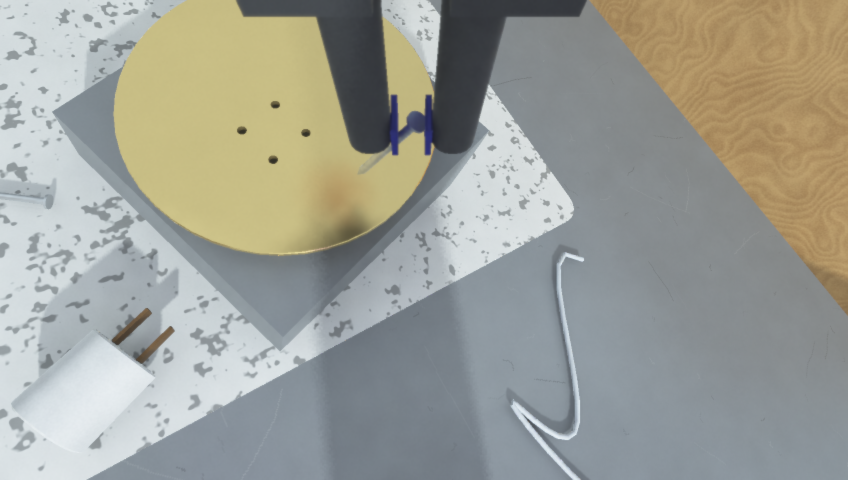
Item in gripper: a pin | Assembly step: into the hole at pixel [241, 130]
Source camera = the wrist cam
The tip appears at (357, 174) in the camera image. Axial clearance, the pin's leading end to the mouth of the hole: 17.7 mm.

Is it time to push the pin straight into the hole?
Not yet. Swing the pin's rear end 19° left and 5° away from the camera, pivoting on its tip. Move the pin 43.1 mm left and 34.2 mm away from the camera. Then slide it straight in.
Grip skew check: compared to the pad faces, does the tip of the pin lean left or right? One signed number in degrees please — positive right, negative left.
-30
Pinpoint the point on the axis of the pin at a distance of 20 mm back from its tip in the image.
(380, 154)
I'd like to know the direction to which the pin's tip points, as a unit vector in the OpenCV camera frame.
[-0.50, 0.24, 0.83]
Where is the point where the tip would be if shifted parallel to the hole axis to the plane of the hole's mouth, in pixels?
(355, 191)
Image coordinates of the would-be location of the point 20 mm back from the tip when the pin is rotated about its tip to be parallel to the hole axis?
(361, 150)
